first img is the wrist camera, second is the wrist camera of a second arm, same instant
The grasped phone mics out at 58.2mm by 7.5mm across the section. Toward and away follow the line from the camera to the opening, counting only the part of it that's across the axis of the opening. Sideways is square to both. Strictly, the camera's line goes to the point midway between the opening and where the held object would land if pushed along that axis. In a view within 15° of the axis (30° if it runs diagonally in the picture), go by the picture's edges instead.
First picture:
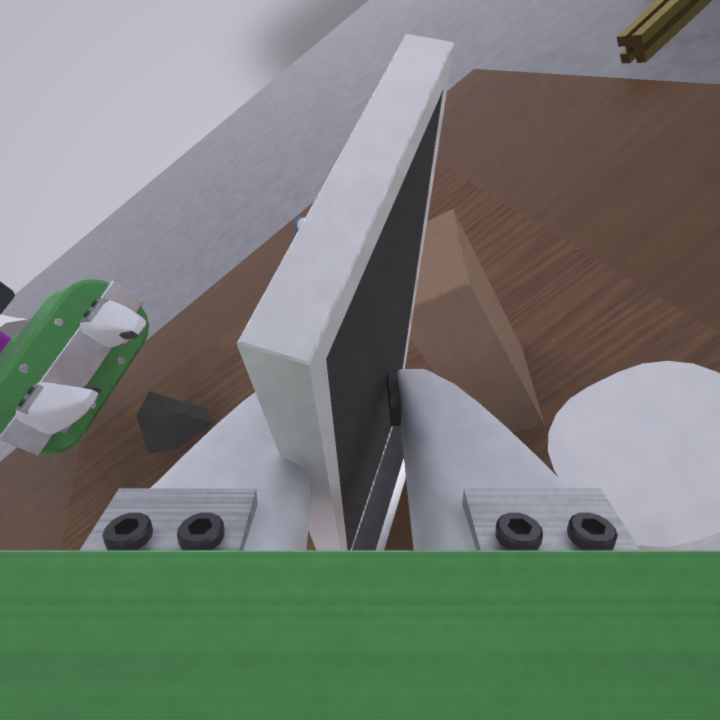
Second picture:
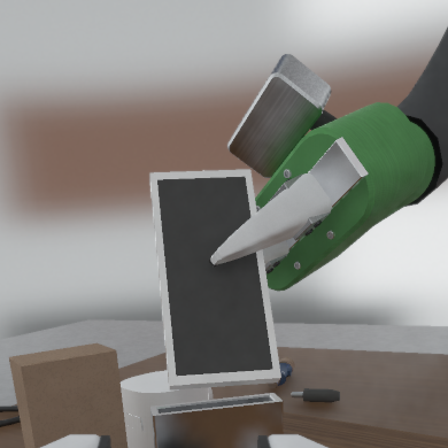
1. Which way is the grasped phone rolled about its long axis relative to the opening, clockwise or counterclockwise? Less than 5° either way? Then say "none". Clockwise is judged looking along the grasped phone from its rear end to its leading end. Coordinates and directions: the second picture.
none
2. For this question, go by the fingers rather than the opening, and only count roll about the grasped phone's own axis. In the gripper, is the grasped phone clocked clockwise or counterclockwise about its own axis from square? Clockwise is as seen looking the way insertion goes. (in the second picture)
clockwise
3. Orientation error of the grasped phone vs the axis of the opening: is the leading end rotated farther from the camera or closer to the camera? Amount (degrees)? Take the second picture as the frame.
33° closer
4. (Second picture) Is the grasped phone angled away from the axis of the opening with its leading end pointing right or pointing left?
right
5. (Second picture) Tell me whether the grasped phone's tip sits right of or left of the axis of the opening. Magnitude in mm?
5.5 mm right
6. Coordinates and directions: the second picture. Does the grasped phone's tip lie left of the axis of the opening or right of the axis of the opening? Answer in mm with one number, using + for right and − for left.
5.5
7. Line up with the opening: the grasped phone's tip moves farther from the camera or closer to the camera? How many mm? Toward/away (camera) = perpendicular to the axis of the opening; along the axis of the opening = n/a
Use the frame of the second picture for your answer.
0.7 mm closer
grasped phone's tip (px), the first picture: (363, 481)
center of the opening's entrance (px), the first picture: (383, 479)
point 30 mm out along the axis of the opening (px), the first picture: (338, 436)
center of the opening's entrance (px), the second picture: (215, 403)
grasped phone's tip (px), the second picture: (225, 384)
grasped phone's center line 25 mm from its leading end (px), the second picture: (219, 339)
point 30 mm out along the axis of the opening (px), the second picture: (212, 347)
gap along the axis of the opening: 10.2 mm
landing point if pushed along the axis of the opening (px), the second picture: (226, 402)
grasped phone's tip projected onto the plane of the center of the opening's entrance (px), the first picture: (377, 494)
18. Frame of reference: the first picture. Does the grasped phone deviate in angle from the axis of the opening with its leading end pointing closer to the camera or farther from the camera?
farther
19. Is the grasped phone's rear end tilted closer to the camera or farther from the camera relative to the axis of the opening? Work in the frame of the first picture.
closer
